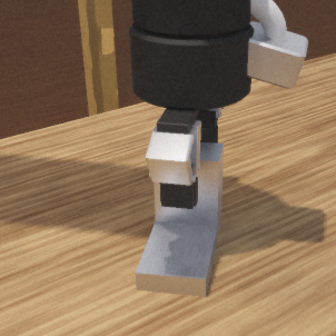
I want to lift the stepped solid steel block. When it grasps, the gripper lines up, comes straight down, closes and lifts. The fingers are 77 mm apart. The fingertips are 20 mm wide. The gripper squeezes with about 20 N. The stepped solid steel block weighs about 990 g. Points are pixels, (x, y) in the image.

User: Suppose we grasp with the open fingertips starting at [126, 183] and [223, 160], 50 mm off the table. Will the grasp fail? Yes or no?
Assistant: No
